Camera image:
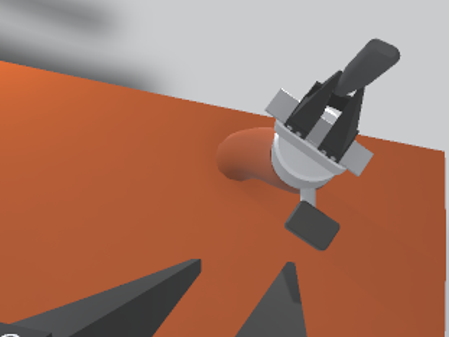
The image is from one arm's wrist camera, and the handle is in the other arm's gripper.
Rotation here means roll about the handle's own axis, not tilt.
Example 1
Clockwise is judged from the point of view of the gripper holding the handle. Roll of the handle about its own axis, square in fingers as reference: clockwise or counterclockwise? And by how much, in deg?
14 degrees clockwise
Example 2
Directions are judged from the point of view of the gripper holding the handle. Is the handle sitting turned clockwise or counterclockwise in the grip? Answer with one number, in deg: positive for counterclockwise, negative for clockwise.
-14
